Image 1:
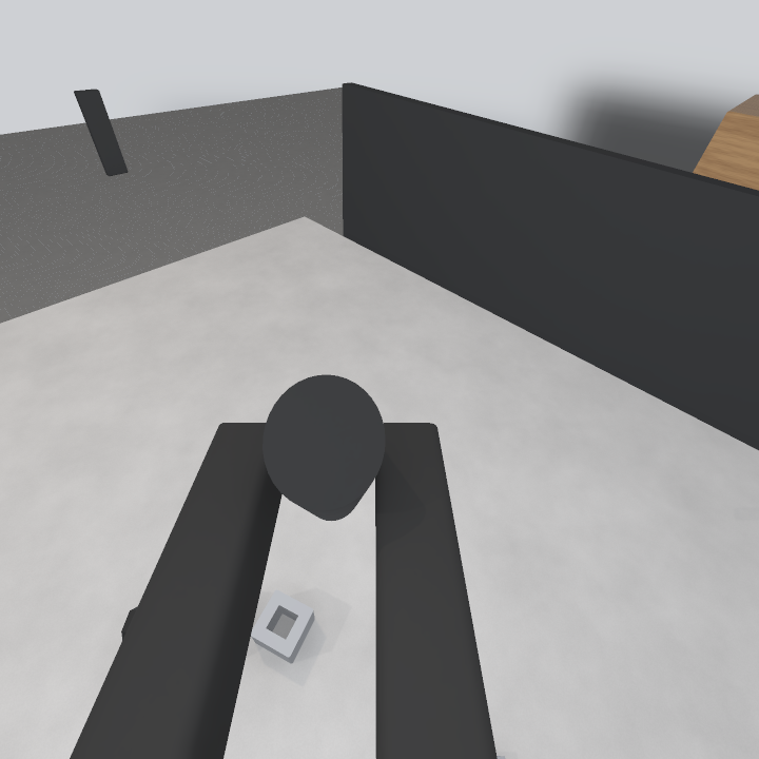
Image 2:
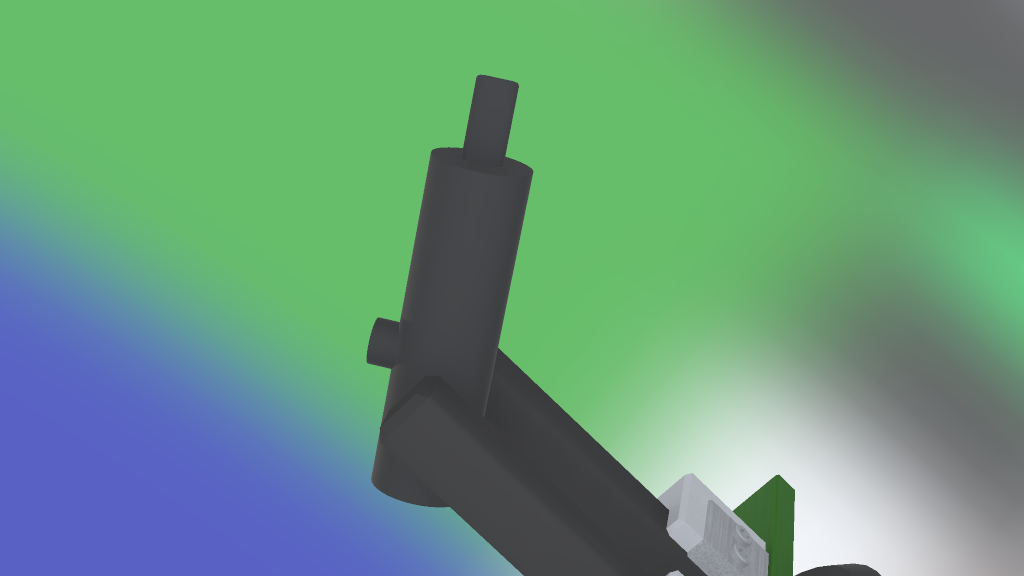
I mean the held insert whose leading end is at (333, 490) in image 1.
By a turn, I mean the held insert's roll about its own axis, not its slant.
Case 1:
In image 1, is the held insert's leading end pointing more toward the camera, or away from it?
away
